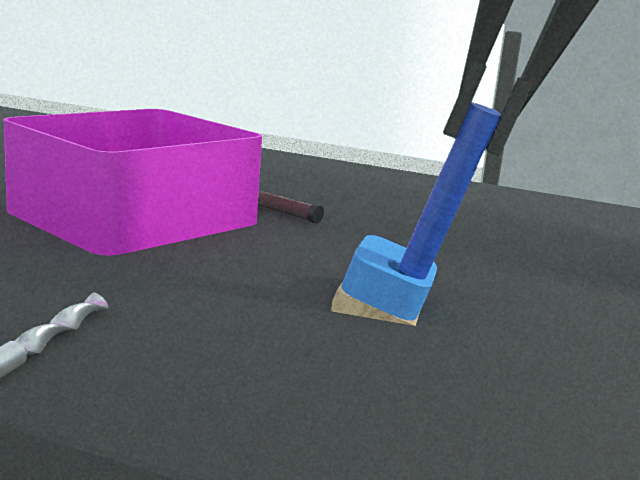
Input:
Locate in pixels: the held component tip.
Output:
(412, 271)
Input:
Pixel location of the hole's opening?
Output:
(402, 268)
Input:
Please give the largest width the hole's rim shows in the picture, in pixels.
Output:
31
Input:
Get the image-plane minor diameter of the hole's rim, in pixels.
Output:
10
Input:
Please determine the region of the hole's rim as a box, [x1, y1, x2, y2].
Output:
[388, 260, 417, 276]
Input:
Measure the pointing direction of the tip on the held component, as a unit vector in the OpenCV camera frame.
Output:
[-0.34, 0.86, 0.38]
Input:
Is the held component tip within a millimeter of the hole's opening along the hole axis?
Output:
yes
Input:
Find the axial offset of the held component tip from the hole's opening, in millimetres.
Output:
0
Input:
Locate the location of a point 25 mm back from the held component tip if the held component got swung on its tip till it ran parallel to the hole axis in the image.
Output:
(429, 233)
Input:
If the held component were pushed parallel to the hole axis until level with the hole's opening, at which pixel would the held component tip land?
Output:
(412, 272)
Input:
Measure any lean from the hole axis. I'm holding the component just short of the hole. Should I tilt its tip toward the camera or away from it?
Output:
Toward the camera.
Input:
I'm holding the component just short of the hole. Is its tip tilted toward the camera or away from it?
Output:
Away from the camera.
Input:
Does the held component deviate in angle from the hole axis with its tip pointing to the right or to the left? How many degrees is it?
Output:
0°
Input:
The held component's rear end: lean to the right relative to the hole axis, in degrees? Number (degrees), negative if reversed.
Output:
0
